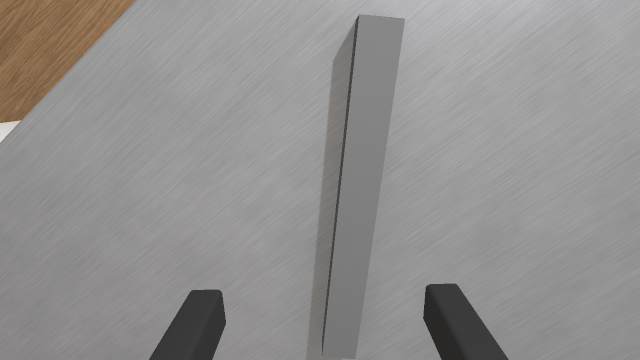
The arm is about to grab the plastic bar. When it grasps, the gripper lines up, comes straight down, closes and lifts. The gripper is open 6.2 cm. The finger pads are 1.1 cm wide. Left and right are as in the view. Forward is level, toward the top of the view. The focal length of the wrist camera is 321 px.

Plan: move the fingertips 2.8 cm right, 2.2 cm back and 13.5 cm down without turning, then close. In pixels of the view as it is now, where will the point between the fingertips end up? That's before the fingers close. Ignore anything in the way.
[358, 207]

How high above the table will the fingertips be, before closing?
0.6 cm

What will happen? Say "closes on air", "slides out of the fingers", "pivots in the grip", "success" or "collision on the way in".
success

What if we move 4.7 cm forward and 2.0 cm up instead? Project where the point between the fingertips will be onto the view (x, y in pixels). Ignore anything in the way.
[326, 178]

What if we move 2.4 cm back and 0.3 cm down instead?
[323, 357]

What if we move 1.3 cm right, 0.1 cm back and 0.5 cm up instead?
[367, 319]

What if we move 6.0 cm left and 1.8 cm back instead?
[139, 352]
